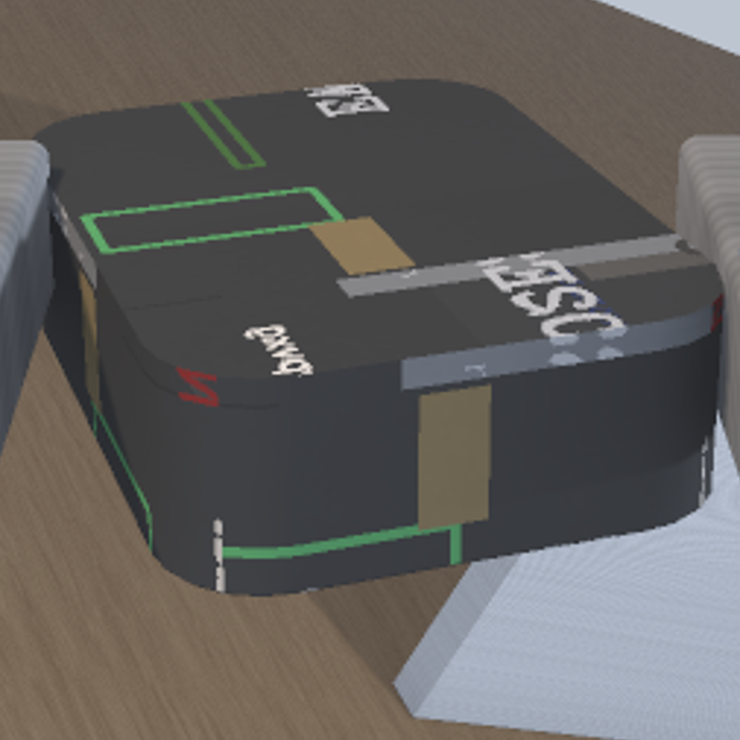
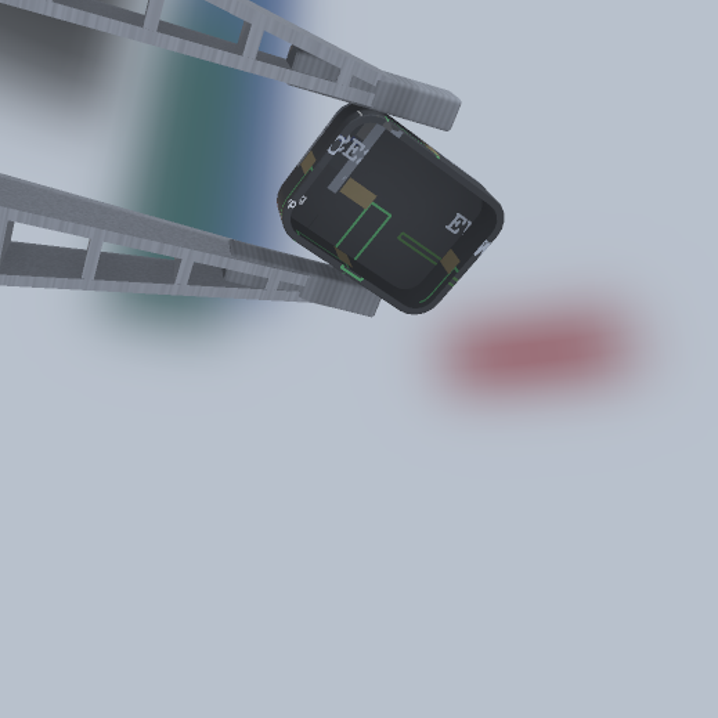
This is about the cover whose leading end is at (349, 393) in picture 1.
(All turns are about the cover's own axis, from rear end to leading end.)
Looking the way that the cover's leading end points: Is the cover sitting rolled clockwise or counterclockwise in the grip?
Counterclockwise
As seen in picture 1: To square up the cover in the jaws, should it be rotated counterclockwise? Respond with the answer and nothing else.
No
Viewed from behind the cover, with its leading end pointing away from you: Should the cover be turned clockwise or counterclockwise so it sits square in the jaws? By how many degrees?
Clockwise, 18.5 degrees
